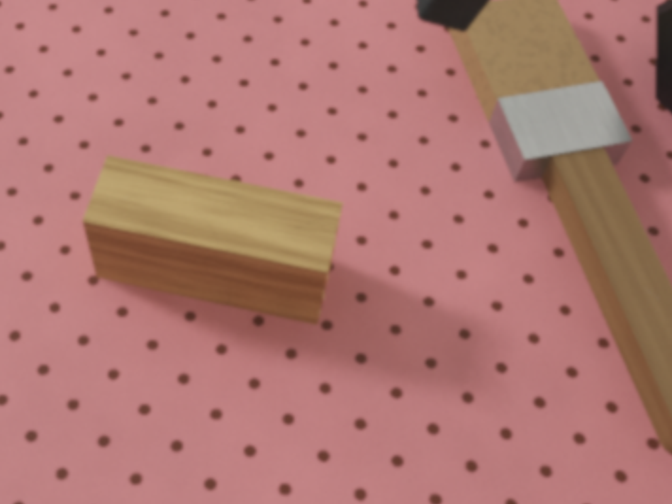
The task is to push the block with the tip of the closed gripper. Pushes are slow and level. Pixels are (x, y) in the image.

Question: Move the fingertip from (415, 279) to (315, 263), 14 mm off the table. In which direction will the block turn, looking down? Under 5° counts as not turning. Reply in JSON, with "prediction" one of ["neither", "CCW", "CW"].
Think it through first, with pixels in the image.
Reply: In the image, it goes mostly left.
The center of mass is at (214, 241). Projected to the push's height, it's at (214, 246).
The push's line passes through the center of mass.
Pushing left, through the center of mass, slides it with almost no turn.
Answer: {"prediction": "neither"}
